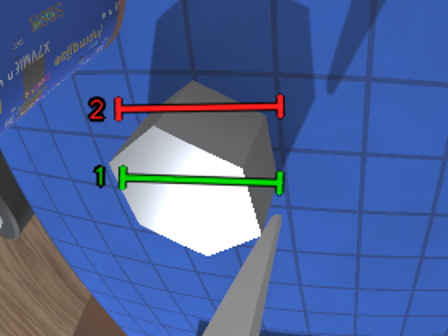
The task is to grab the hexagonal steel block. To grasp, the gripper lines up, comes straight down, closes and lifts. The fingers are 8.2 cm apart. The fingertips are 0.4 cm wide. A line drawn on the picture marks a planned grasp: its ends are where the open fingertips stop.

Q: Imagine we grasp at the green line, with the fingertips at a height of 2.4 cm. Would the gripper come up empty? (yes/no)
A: no
